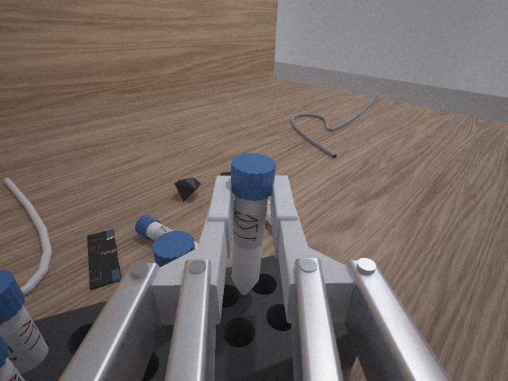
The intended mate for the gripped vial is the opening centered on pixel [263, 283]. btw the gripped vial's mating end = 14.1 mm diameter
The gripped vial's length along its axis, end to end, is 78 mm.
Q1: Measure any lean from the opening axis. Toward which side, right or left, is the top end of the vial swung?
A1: right
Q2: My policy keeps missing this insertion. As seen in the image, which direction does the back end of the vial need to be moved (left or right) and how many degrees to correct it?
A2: Left, 2 degrees
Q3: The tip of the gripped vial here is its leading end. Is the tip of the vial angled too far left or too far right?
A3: Too far left
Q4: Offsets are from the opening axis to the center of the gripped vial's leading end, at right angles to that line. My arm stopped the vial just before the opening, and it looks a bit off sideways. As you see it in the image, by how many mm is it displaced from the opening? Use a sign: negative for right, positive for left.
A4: +10.4 mm
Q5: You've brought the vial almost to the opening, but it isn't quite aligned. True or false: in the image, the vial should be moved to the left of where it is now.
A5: False
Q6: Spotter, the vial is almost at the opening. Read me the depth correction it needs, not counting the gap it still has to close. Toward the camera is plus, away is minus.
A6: -7.3 mm
